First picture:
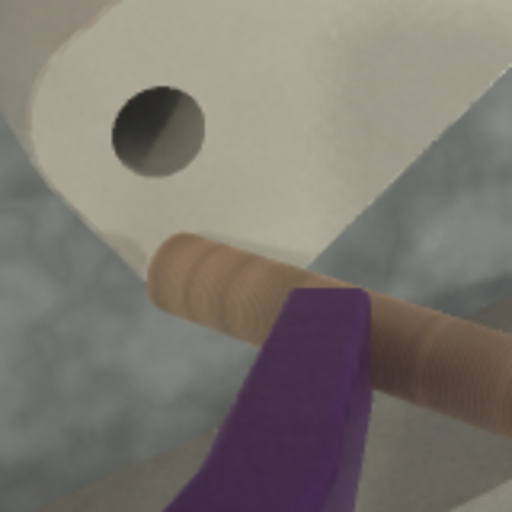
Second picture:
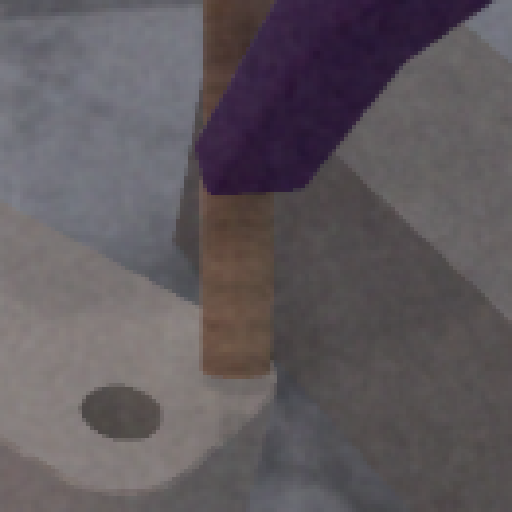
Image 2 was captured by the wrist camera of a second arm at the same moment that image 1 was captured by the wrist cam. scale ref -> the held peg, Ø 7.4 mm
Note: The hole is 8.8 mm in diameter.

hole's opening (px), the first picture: [159, 132]
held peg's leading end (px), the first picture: [177, 271]
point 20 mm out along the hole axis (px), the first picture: [220, 195]
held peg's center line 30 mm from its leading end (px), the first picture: [432, 359]
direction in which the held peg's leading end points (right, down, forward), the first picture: [-0.80, -0.11, 0.58]
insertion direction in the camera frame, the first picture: [-0.45, -0.16, 0.88]
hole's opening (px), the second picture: [121, 412]
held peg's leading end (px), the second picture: [236, 370]
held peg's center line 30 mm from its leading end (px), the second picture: [238, 88]
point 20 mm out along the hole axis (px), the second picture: [147, 264]
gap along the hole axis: 4.6 mm
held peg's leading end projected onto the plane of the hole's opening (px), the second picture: [229, 402]
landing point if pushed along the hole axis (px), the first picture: [165, 255]

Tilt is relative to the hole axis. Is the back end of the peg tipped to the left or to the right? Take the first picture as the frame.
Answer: right

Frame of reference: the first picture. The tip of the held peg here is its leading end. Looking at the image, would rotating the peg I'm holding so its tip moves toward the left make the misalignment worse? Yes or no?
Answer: Yes

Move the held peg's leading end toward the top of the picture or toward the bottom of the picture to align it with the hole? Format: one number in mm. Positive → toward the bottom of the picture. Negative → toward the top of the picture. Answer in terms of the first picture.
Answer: -12.1

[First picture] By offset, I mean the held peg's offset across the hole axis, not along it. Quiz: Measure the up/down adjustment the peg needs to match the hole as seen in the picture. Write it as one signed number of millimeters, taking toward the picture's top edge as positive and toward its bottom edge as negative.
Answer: +12.1 mm

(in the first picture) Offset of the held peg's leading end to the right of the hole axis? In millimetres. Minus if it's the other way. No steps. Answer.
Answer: 0.1

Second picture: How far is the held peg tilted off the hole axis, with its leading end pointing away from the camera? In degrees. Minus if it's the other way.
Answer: -25

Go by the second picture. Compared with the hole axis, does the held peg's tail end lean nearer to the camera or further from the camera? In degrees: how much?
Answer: further, 25°
